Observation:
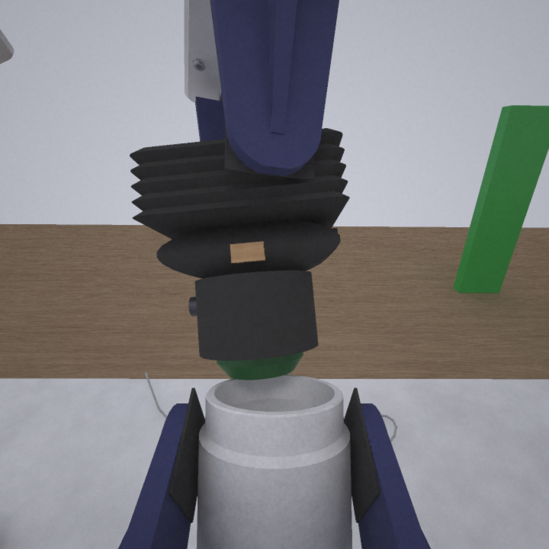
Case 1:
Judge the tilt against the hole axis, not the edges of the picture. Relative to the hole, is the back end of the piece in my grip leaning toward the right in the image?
No

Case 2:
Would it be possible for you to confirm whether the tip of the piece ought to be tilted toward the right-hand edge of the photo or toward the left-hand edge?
It ought to be tilted toward the left-hand edge.

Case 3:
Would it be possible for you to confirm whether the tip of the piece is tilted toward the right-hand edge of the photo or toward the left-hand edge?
It is tilted toward the right-hand edge.

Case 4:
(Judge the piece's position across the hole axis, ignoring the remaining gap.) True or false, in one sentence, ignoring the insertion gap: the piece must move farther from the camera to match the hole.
False, it must not move farther from the camera.

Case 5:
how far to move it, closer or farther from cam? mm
closer, 15.9 mm

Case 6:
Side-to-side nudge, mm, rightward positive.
3.8 mm

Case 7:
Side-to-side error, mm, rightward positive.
-3.8 mm
